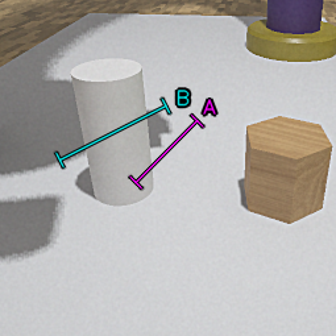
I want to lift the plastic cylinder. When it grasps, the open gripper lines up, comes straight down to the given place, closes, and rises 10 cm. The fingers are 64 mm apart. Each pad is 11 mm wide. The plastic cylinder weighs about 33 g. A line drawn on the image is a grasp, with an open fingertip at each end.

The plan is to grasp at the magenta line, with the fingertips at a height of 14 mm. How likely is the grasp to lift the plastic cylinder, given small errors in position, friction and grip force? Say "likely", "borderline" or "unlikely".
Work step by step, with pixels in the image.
Open fingertips: (135, 182) and (197, 120)
Way in: clear.
The fingers overlap it by 45 mm from their tips.
They only catch its edge, so the first finger pushes it aside.
Answer: unlikely
